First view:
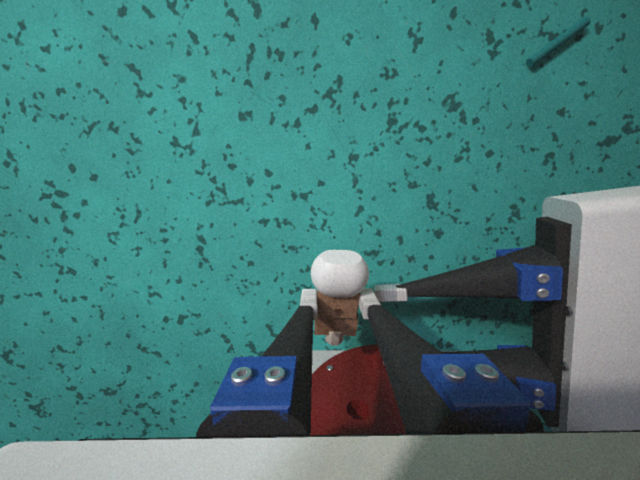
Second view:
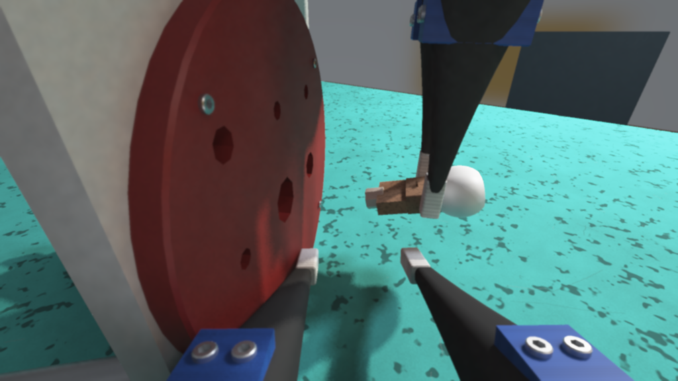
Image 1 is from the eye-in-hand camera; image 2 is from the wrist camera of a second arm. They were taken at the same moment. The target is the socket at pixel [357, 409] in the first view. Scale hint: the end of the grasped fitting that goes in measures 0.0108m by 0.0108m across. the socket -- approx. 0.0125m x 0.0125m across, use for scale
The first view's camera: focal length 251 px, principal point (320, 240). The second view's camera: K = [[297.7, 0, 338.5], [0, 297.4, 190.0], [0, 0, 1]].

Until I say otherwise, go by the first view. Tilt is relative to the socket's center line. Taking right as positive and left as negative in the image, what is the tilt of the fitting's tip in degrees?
-2°

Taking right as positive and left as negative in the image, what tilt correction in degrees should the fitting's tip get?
2°

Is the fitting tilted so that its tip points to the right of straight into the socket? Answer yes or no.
no

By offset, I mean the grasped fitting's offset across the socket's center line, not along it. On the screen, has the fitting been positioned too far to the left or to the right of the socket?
It has been positioned too far to the left.

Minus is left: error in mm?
-16.3 mm

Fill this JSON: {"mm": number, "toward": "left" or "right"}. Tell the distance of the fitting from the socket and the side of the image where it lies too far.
{"mm": 16.3, "toward": "left"}

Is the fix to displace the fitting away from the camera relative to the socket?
No

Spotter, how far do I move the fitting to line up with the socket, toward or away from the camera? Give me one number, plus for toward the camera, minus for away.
+21.5 mm

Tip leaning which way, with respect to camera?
Away from the camera.
